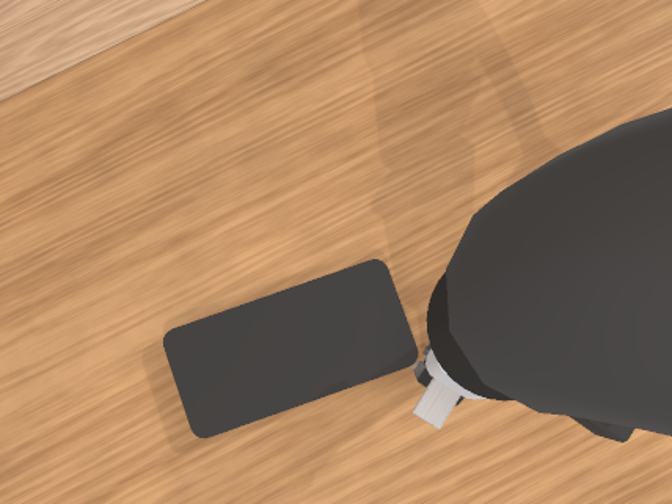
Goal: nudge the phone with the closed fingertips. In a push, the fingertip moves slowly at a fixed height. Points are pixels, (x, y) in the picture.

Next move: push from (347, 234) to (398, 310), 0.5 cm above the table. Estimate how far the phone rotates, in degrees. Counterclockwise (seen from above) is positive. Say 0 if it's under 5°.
-26
